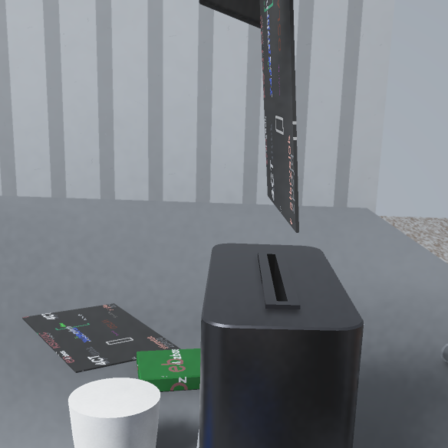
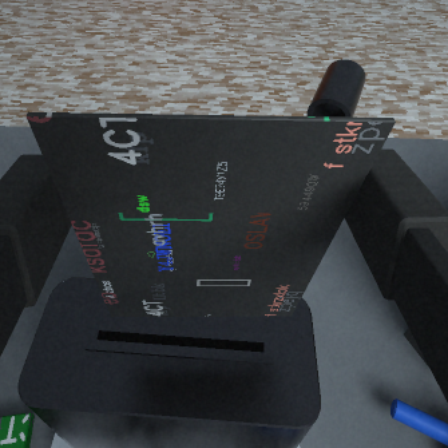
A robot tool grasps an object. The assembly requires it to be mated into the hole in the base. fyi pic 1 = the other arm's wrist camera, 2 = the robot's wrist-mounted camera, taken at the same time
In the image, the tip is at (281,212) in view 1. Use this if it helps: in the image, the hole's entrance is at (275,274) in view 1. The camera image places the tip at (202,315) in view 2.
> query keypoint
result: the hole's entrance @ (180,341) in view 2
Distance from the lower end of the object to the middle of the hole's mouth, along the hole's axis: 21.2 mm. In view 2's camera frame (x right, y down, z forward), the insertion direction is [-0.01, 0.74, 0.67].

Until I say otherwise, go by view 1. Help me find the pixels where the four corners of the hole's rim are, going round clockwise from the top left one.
(266,253), (275,254), (287,301), (276,301)
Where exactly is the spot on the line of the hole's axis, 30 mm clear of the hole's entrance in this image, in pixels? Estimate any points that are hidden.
(280,179)
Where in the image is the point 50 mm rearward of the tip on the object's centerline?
(275,32)
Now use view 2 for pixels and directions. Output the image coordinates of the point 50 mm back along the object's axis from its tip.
(206,235)
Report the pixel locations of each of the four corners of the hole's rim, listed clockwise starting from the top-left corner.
(99,330), (263,342), (264,352), (96,339)
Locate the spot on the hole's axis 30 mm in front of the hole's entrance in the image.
(175,300)
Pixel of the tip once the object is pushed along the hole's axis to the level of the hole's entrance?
(202,342)
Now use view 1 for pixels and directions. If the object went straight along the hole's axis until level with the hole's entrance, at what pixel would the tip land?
(277,280)
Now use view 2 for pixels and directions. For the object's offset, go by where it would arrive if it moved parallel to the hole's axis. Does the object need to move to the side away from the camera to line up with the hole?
Yes
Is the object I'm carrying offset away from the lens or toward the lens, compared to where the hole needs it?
It's offset toward the lens.
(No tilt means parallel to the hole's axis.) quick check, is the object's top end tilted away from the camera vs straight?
no
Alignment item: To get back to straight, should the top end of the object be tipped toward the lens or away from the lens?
The top end should be tipped 5° away from the lens.
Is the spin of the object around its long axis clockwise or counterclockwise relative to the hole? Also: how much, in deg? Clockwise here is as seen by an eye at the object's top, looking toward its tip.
counterclockwise, 5 degrees
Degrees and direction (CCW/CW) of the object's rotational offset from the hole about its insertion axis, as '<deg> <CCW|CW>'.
5 CCW
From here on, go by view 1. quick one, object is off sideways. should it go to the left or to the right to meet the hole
to the left
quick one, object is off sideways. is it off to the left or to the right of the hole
to the right
